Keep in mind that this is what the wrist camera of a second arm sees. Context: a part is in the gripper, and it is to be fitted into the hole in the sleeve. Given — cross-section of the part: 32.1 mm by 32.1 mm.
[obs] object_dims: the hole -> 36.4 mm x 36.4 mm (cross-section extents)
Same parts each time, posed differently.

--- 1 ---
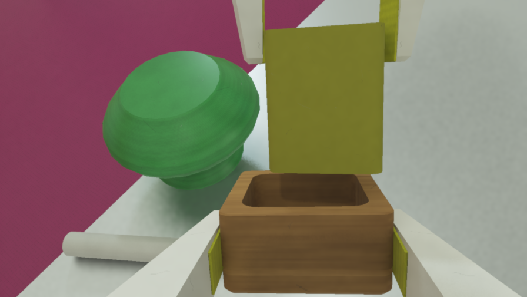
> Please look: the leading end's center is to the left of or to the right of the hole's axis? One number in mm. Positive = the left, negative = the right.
-7.5
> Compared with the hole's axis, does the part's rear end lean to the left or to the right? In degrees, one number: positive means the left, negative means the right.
0.0
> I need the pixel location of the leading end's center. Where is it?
(327, 160)
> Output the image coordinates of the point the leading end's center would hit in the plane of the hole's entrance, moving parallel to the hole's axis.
(327, 185)
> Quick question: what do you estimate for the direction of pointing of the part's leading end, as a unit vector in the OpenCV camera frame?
[0.04, 0.98, 0.20]

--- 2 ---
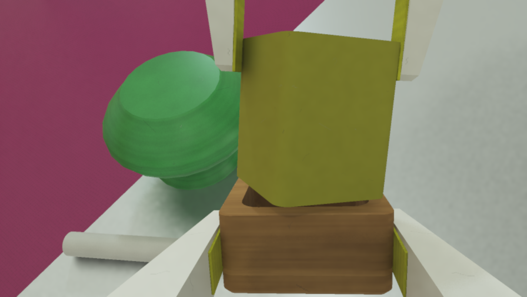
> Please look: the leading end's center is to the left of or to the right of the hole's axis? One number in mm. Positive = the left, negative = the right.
-0.4
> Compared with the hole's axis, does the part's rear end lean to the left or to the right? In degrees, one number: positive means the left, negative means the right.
-5.4
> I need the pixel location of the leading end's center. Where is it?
(305, 184)
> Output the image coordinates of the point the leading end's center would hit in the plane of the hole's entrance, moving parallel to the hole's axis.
(305, 201)
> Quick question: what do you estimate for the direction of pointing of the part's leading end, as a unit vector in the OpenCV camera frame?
[-0.05, 0.98, 0.19]

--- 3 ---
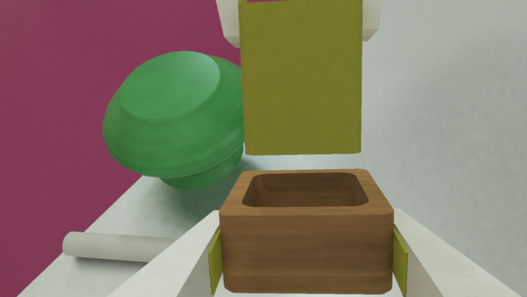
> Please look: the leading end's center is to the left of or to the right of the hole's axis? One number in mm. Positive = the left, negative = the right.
0.2
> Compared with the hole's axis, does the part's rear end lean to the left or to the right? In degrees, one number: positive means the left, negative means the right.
-0.3
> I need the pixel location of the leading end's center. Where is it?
(302, 143)
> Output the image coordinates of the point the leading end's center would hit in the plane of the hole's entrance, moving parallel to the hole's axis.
(303, 188)
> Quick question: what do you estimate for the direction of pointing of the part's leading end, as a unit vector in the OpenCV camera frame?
[0.04, 0.98, 0.20]

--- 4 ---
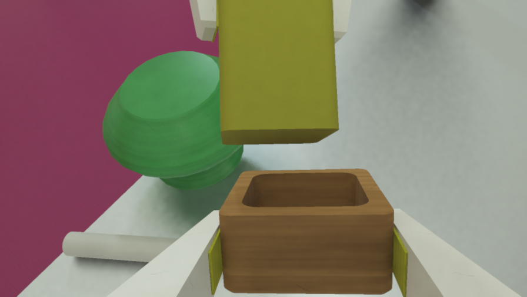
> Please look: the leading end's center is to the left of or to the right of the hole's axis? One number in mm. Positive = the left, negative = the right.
8.5
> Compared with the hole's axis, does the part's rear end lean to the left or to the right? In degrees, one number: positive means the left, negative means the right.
0.4
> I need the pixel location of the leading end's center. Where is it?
(275, 137)
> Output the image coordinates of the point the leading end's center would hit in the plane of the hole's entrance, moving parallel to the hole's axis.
(277, 192)
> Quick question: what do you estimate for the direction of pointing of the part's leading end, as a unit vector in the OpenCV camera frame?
[0.03, 0.99, -0.10]

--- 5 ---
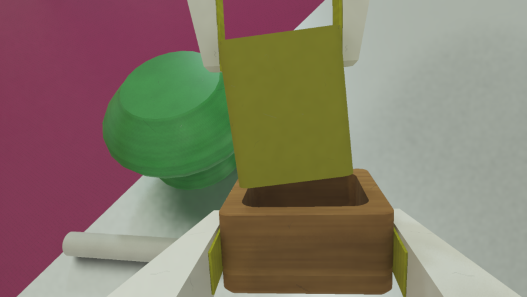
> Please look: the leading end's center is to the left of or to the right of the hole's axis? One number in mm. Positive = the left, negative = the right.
3.2
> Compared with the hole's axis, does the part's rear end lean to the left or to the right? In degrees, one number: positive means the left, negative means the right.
5.0
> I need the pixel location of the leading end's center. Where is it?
(293, 168)
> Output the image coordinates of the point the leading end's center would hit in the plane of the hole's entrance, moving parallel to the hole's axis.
(293, 189)
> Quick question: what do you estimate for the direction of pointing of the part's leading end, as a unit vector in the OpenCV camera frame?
[0.13, 0.97, 0.20]

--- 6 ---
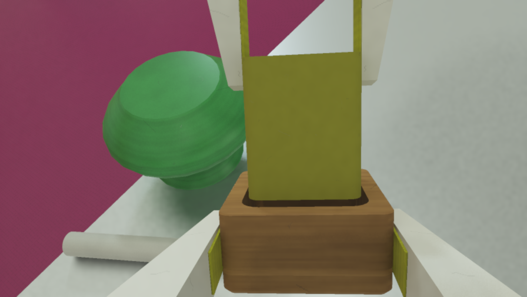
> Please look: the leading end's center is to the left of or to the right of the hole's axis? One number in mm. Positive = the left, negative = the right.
0.0
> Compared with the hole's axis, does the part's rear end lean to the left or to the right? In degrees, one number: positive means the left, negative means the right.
0.0
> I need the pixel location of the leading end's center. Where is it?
(303, 183)
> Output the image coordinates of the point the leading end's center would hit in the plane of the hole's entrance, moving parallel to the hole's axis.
(304, 187)
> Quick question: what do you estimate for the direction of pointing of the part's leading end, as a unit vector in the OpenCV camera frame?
[0.04, 0.98, 0.20]

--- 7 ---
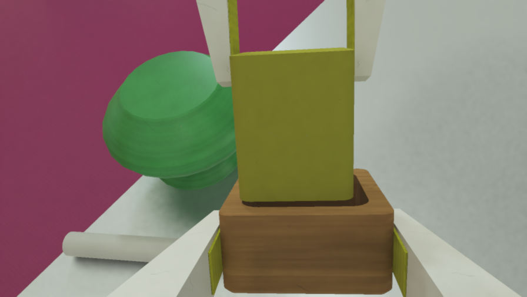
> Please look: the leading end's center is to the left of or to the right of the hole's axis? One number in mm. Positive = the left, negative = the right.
2.4
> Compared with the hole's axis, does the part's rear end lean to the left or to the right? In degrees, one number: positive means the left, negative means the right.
0.2
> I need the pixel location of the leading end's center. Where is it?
(296, 180)
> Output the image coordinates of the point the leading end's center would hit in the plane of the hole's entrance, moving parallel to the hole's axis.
(296, 189)
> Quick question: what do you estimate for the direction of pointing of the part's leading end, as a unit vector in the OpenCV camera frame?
[0.05, 0.96, 0.27]

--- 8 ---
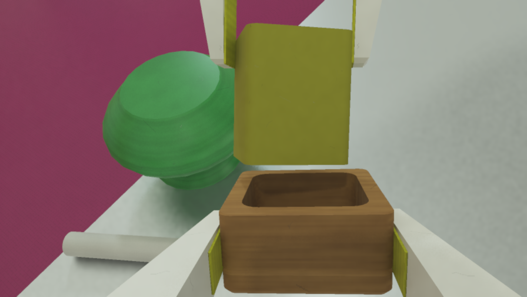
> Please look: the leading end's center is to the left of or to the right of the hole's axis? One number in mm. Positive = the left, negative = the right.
5.5
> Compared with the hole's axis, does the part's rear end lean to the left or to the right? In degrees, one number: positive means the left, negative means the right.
-3.1
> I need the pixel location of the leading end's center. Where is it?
(286, 159)
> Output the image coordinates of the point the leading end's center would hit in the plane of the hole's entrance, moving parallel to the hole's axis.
(287, 182)
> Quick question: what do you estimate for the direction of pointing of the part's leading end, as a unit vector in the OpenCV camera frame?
[-0.02, 1.00, 0.08]
